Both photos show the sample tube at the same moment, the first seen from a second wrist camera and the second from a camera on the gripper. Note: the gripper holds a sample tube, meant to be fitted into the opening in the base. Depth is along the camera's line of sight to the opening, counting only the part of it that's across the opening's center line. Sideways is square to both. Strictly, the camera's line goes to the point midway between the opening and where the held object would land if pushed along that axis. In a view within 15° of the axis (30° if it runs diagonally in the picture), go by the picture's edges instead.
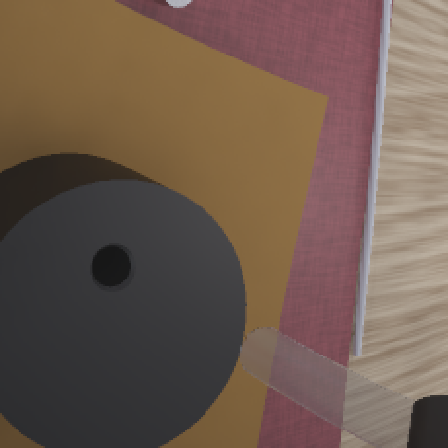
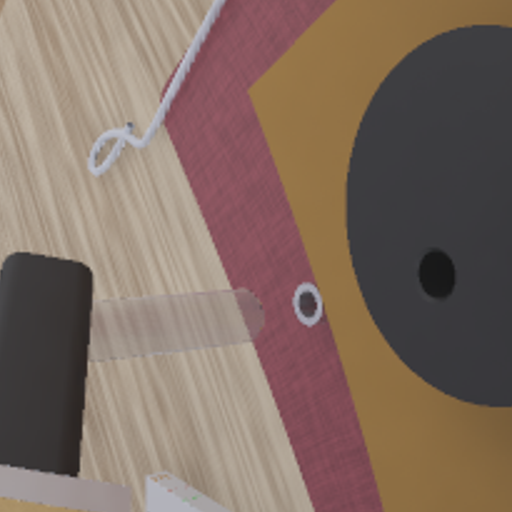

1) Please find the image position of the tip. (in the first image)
[258, 348]
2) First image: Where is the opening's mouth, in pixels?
[113, 268]
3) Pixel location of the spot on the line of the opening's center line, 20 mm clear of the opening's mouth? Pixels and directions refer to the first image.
[147, 292]
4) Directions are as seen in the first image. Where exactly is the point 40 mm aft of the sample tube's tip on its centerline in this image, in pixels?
[397, 424]
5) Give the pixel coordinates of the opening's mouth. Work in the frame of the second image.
[433, 275]
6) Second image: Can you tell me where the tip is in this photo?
[247, 315]
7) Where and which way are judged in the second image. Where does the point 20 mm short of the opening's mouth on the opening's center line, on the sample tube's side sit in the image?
[389, 283]
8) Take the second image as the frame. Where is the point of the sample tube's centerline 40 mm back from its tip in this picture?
[107, 329]
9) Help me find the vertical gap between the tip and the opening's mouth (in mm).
69 mm
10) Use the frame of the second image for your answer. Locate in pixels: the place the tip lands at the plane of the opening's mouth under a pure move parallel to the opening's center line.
[426, 283]
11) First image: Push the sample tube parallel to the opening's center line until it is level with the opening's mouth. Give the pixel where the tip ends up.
[112, 257]
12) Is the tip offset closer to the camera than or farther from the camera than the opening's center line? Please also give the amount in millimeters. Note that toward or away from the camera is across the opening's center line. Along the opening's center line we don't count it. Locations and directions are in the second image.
Farther, 3 mm
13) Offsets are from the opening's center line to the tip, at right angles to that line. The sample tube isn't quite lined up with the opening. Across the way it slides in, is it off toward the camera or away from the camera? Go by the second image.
away
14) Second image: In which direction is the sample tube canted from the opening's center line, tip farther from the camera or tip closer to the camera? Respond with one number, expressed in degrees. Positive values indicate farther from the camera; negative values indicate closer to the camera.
4.2
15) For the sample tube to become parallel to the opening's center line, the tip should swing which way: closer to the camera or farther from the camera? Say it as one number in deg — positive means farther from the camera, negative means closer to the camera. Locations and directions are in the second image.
-4.2
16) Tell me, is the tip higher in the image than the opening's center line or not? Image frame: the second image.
No
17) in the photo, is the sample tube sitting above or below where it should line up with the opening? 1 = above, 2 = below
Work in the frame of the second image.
2
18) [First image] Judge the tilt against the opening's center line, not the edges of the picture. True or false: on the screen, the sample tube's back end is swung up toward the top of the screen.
False
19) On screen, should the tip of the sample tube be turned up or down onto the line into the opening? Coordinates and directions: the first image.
down
